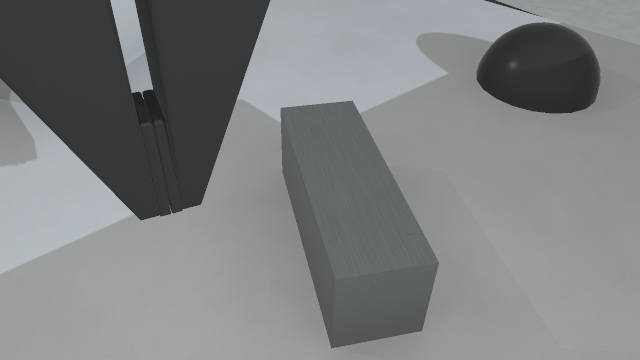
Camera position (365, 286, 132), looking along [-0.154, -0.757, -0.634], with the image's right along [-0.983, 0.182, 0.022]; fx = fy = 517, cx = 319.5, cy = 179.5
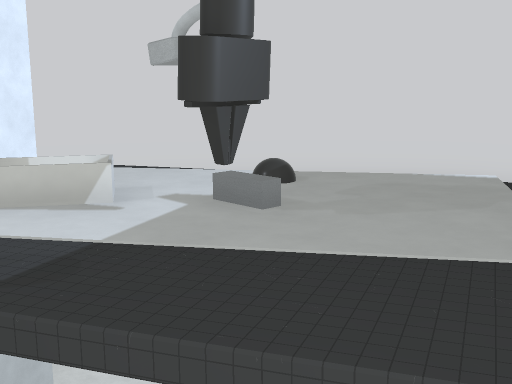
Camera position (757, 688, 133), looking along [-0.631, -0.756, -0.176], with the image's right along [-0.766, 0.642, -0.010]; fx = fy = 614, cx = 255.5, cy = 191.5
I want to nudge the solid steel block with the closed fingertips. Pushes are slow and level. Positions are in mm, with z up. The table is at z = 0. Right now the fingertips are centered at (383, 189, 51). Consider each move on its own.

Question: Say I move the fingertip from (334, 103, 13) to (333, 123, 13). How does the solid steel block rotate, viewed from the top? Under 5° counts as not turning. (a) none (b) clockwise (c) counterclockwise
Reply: a

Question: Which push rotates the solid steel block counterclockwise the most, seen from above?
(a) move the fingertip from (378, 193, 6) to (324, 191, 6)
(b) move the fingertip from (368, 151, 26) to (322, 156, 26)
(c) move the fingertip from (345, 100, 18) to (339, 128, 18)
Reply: (a)

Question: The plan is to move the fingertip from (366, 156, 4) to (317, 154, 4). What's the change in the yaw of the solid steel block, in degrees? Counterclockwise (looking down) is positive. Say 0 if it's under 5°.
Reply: -30
